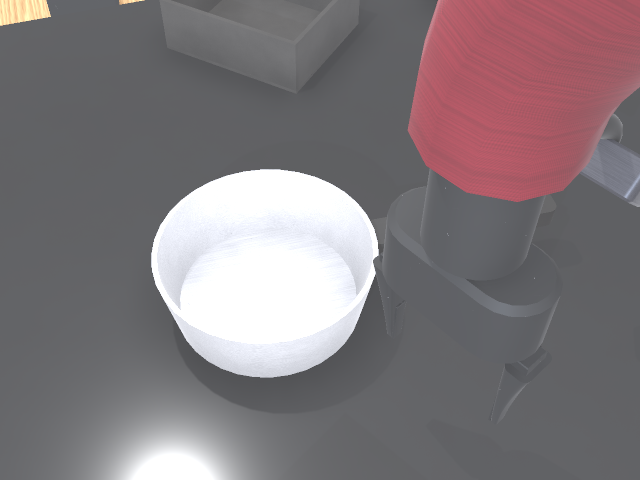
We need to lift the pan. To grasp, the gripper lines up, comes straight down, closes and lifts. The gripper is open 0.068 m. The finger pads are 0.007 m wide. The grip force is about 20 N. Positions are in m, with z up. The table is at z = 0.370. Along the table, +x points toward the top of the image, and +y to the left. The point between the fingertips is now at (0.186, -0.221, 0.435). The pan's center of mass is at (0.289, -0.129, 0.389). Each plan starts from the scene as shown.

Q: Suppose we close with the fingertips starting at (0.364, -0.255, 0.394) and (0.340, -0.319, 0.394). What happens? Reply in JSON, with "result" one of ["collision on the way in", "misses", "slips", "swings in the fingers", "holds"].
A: {"result": "slips"}

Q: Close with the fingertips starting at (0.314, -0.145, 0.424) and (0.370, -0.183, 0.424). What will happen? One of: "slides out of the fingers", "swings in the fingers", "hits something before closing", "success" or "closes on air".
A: closes on air

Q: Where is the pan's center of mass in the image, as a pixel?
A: (280, 277)

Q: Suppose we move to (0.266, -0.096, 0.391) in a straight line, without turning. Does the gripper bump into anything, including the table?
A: Yes.

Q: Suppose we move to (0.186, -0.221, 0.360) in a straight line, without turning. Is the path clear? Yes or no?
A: No
